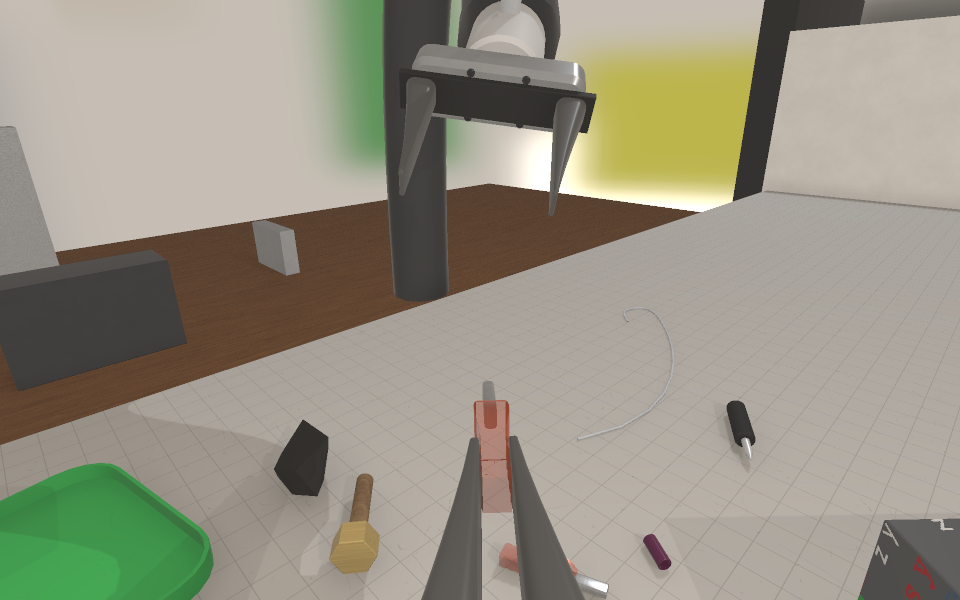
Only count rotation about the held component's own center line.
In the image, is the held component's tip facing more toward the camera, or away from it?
away
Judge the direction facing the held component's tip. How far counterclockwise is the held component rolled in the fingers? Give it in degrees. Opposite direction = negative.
2.0
